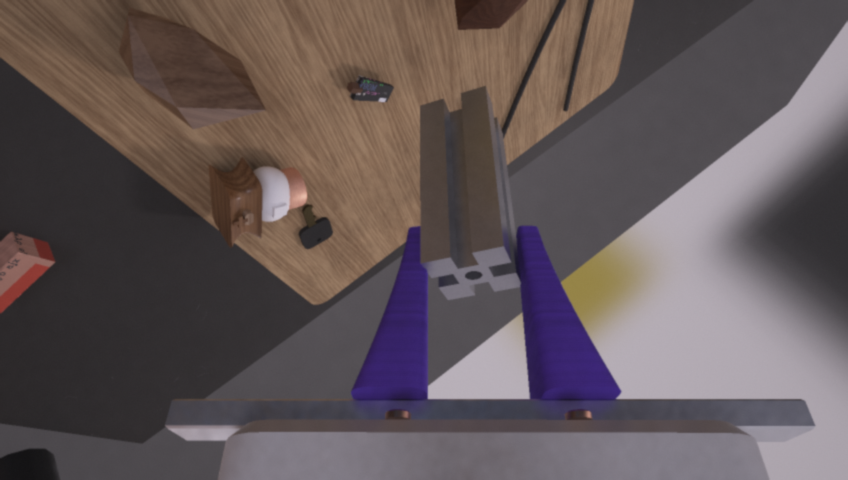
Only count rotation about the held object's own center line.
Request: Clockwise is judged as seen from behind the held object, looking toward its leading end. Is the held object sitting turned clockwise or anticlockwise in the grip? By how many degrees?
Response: 20° anticlockwise
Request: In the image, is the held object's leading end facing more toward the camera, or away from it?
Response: Away
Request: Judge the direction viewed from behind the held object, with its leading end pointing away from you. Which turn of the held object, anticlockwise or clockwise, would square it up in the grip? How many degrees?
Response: 20° clockwise
